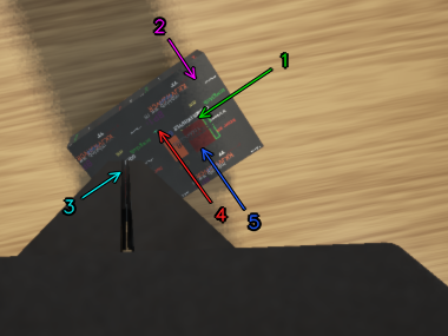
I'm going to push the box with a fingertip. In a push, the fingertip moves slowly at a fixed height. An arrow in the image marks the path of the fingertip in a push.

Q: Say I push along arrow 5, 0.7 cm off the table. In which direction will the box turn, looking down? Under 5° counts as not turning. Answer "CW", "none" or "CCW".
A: CCW
